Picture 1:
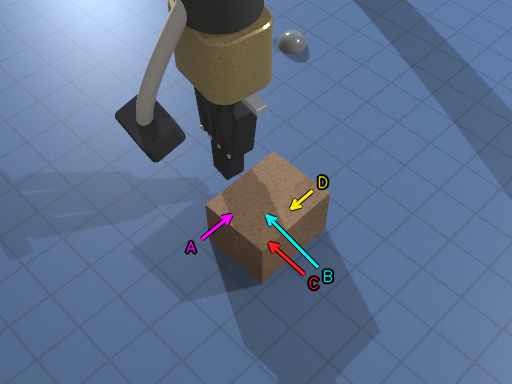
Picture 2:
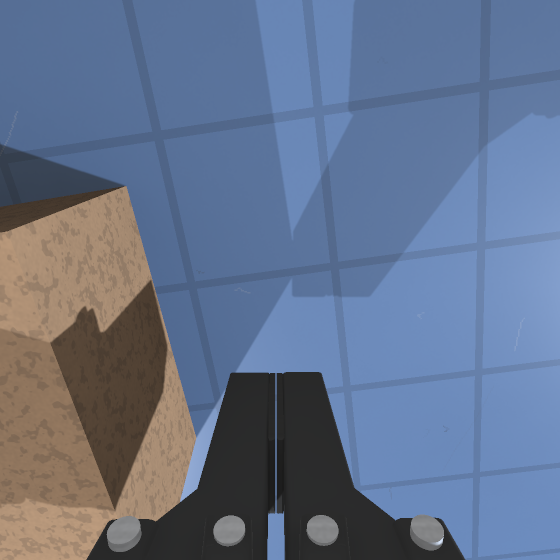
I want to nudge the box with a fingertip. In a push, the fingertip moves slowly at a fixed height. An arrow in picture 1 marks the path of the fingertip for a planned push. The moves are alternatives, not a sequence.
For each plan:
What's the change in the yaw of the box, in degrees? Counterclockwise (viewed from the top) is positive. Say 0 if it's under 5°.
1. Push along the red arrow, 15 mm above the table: -17
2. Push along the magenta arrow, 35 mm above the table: -13
